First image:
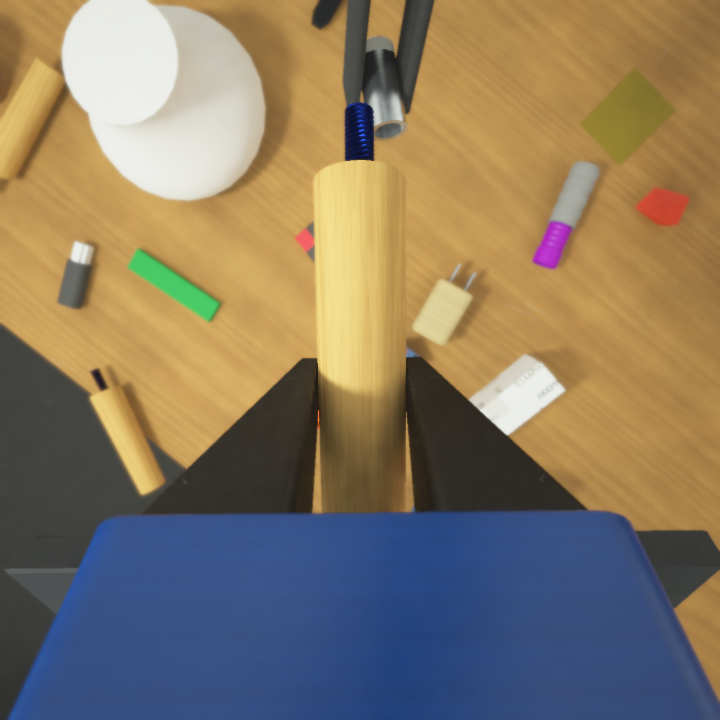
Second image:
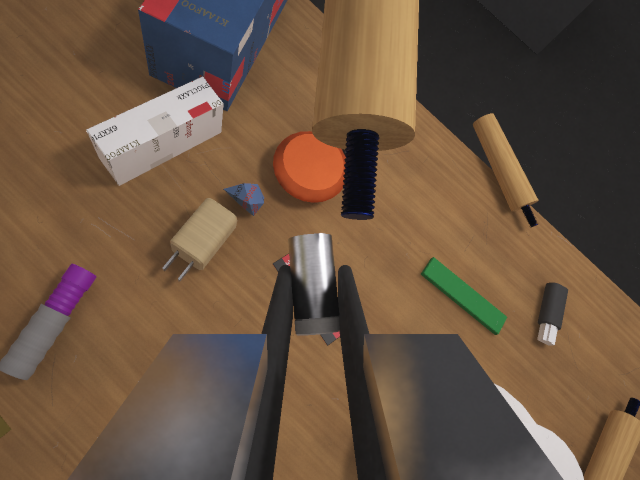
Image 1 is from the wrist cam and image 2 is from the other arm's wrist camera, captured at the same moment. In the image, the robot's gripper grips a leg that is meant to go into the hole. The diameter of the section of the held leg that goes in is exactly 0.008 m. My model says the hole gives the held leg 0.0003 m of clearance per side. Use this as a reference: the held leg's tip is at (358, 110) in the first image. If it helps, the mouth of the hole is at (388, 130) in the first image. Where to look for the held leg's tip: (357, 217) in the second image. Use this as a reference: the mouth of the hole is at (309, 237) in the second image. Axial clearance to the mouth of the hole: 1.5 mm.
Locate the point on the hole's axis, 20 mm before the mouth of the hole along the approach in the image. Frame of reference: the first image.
(399, 196)
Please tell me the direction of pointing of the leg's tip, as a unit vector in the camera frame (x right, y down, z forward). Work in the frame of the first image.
[-0.01, -1.00, 0.07]
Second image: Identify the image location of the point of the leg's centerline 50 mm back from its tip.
(370, 16)
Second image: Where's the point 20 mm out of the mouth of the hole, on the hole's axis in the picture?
(303, 165)
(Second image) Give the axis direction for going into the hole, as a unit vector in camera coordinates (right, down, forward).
[0.09, 0.98, -0.15]
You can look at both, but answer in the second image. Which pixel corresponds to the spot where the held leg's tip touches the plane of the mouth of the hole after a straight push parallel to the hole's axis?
(357, 223)
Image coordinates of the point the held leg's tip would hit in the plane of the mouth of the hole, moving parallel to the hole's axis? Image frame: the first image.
(358, 105)
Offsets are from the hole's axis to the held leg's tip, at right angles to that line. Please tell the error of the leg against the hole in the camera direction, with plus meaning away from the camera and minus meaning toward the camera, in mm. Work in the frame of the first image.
-17 mm
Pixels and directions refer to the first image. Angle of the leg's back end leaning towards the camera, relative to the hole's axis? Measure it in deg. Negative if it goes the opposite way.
5
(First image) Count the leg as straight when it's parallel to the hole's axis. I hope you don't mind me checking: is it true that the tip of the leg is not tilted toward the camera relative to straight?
Yes
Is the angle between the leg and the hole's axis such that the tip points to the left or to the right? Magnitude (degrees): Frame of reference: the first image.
Right, 9°
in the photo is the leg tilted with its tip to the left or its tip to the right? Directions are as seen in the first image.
right
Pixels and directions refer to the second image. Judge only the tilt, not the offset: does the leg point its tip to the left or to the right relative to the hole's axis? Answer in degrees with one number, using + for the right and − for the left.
-10
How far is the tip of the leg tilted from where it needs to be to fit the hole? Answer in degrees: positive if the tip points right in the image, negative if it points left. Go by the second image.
-10°
